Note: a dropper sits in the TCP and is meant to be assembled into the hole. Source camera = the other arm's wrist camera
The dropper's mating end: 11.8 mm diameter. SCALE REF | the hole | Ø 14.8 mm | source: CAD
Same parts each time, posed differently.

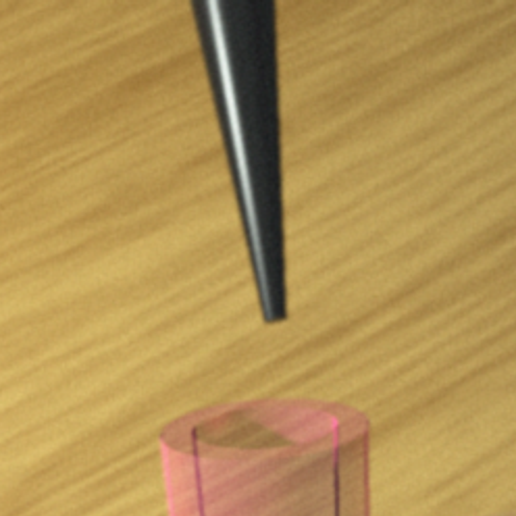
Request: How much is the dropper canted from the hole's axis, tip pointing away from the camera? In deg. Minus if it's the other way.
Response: -20.3
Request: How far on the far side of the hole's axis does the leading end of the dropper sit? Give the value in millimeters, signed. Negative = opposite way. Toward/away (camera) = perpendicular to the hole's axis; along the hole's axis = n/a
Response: +1.3

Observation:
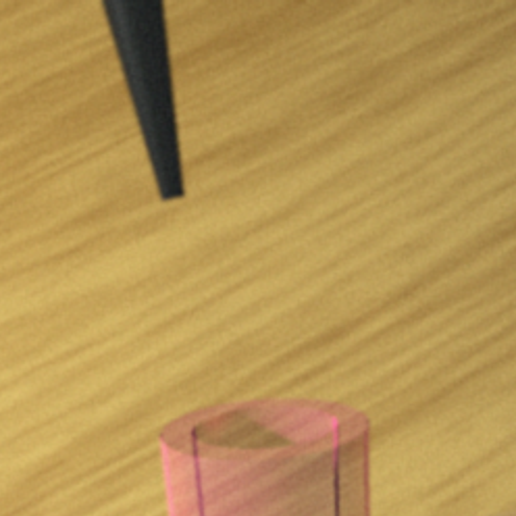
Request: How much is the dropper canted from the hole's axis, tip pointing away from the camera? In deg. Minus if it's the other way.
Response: -2.0
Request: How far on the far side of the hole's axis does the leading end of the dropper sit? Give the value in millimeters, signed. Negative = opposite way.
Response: +6.2

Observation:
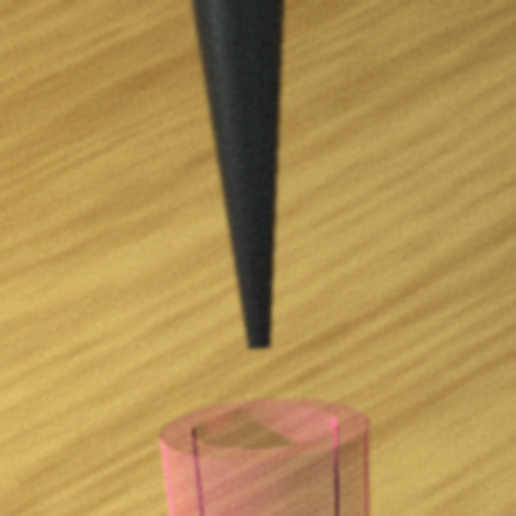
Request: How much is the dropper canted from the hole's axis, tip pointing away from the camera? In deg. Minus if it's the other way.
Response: 0.0
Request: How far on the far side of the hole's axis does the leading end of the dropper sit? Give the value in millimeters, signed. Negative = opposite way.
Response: 0.0

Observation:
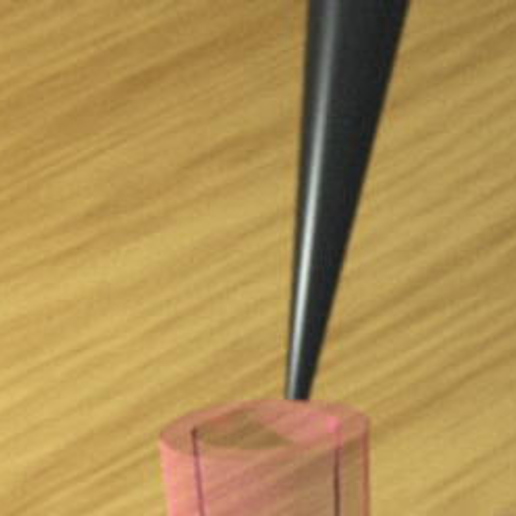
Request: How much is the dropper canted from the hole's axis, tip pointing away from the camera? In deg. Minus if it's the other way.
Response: -17.7
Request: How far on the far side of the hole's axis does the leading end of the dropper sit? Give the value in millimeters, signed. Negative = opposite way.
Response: -5.2
